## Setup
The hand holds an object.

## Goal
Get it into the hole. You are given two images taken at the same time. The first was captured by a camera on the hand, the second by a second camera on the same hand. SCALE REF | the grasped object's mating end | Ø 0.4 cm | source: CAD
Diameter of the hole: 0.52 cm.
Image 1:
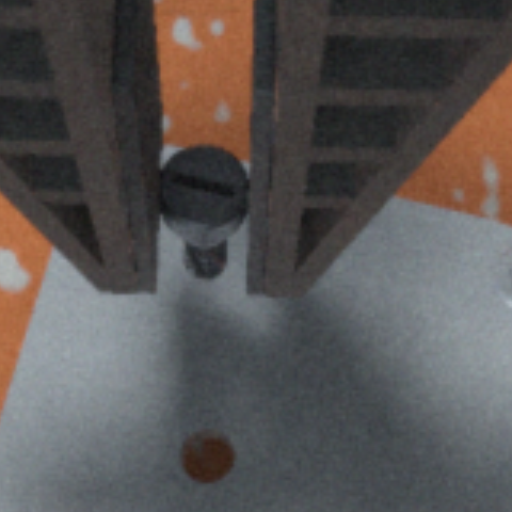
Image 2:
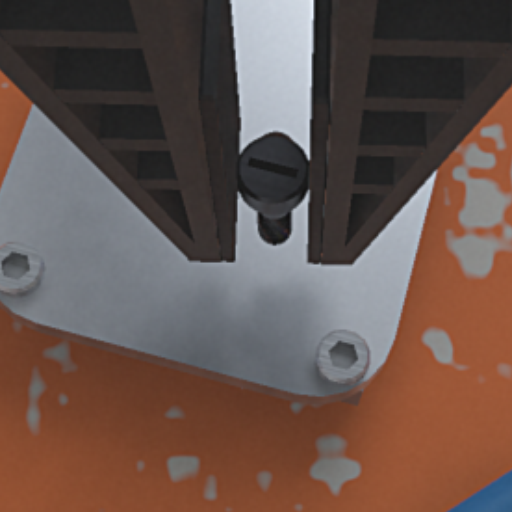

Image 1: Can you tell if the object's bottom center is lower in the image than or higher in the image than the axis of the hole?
Higher

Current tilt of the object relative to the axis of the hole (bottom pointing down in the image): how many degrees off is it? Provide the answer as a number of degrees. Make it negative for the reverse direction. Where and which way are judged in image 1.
2

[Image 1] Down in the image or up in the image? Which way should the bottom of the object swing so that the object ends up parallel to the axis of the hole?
Up
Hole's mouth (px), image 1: (207, 456)
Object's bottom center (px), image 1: (205, 261)
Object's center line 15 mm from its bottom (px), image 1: (203, 203)
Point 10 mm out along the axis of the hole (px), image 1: (200, 434)
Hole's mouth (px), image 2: (276, 150)
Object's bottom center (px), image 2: (275, 229)
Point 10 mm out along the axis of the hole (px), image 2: (279, 116)
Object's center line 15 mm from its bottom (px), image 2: (273, 182)
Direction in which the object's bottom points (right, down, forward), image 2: [-0.04, 0.36, 0.93]
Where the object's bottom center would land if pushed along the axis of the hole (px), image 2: (270, 266)
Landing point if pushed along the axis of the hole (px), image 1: (214, 298)
